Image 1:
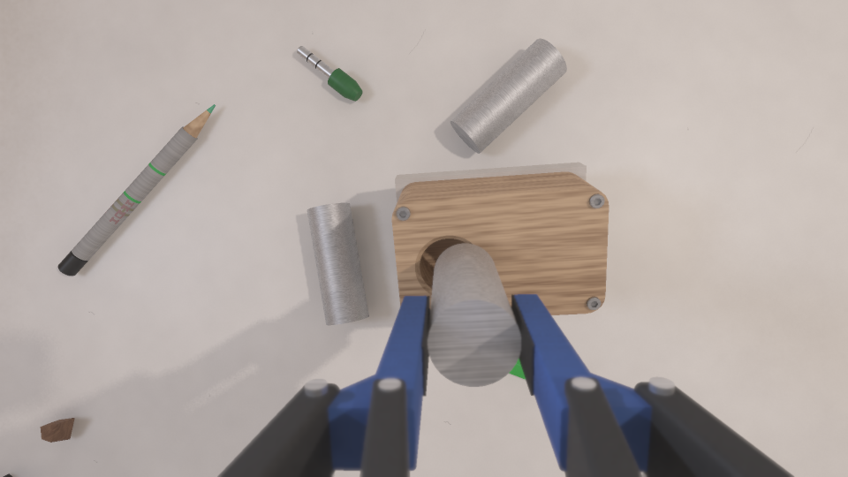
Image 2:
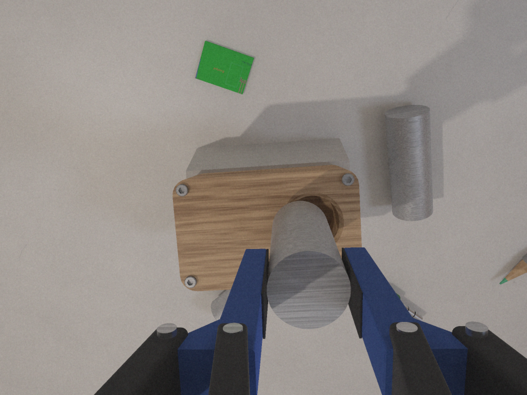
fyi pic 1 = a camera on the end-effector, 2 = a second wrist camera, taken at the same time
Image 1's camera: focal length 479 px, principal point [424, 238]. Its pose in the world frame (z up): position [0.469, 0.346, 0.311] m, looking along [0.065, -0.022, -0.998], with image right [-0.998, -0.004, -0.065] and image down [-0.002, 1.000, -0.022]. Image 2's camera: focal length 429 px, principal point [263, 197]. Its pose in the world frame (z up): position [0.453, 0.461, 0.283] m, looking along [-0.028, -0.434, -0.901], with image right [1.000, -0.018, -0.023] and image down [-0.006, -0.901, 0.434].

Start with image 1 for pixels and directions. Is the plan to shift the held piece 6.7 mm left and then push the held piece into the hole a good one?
Not yet. Tilt the held piece's rear end 5° to the far side, pivoting on its leading end. Then make that move, and guide it straight in.
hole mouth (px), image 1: [449, 268]
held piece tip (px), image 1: [464, 273]
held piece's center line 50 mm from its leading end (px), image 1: [470, 315]
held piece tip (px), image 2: [300, 227]
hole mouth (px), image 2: [312, 222]
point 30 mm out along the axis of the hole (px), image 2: [317, 235]
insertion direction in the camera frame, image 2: [0.05, -0.12, 0.99]
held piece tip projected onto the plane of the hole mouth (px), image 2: [299, 224]
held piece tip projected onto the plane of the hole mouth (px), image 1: [464, 266]
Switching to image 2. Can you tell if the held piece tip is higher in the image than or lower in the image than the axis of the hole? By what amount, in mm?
lower, 0.9 mm
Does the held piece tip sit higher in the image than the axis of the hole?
no
